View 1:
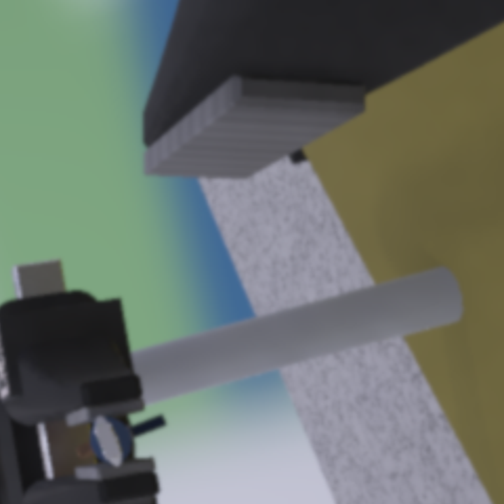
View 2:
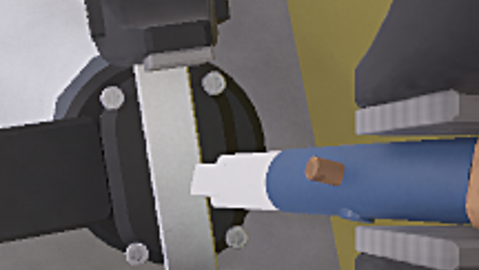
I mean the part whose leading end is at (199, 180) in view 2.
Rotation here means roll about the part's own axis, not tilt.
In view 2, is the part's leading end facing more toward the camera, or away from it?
away
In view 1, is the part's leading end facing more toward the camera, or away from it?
toward
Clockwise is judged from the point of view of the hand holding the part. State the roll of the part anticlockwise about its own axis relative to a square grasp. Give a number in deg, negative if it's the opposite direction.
-12
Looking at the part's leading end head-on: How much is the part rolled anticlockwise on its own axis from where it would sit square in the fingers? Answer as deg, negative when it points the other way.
12
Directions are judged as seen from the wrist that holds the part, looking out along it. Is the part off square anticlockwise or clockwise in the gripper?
clockwise
